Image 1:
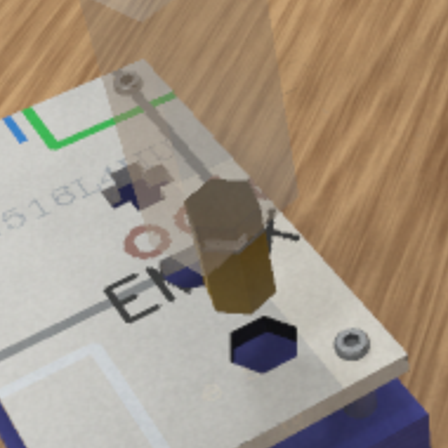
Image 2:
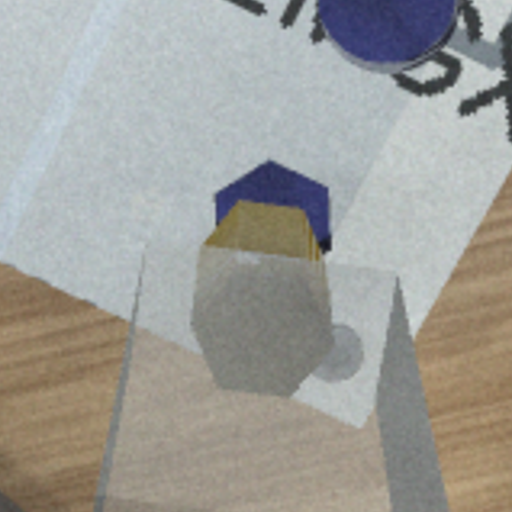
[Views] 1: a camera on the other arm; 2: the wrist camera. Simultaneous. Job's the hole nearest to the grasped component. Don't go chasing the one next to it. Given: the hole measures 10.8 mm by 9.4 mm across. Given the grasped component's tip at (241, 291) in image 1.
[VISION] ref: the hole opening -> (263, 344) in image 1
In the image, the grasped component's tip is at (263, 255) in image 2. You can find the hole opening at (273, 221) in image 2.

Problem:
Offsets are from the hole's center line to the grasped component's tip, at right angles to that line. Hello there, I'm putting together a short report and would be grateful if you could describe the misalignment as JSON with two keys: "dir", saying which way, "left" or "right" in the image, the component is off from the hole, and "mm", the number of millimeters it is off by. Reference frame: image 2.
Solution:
{"dir": "left", "mm": 0.8}
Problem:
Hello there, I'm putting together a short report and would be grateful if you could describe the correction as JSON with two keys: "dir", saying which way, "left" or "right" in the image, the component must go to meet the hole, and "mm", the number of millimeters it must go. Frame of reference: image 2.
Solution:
{"dir": "right", "mm": 0.8}
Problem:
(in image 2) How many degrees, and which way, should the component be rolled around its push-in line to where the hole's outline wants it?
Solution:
19° clockwise.
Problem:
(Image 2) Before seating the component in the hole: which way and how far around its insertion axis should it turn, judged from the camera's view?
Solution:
clockwise 19°
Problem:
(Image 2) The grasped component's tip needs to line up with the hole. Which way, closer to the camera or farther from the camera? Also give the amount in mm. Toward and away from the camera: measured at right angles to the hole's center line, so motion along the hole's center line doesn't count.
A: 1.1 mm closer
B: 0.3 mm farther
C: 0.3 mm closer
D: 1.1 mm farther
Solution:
D
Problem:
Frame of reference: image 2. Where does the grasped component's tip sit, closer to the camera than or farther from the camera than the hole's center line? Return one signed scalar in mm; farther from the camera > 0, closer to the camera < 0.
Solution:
-1.1
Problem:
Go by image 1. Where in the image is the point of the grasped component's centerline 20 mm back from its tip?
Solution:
(216, 178)
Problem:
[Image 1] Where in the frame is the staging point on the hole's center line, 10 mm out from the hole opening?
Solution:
(253, 295)
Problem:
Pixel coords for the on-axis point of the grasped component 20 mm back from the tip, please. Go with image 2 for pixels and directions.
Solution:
(262, 359)
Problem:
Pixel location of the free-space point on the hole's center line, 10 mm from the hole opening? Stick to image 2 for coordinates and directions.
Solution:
(273, 263)
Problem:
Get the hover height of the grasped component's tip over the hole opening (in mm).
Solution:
11.2
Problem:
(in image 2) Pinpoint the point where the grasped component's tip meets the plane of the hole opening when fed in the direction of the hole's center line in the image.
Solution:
(263, 208)
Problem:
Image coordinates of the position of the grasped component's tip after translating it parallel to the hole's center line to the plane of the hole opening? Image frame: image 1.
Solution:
(253, 345)
